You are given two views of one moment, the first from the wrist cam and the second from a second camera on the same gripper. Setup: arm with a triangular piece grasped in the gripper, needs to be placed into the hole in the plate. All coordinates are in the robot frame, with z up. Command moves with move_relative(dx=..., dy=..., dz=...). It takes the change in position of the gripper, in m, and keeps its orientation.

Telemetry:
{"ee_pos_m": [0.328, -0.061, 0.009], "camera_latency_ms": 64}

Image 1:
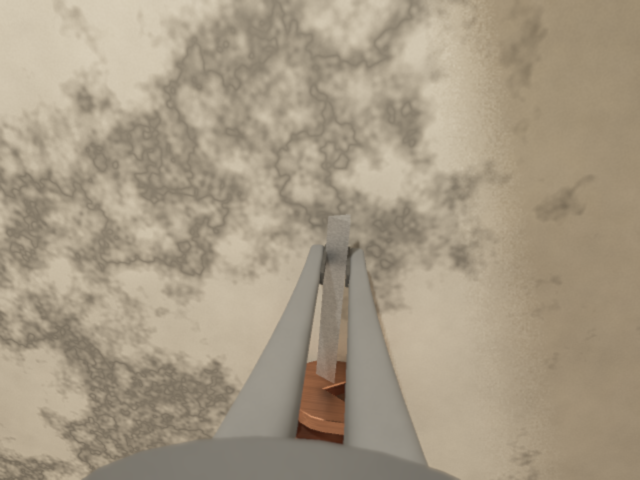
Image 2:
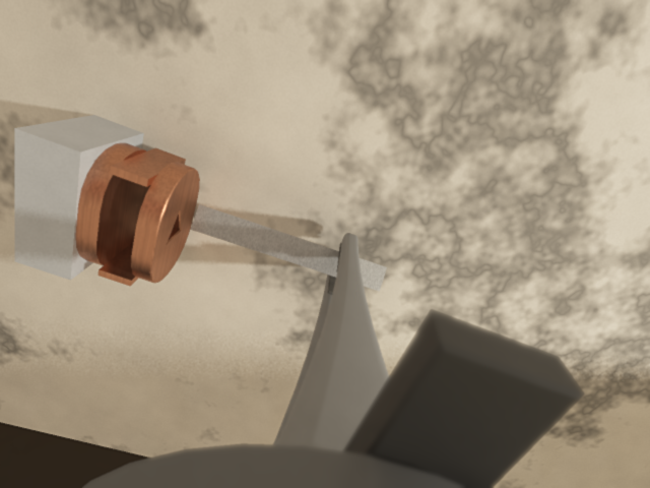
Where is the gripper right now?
[0.328, -0.061, 0.009]
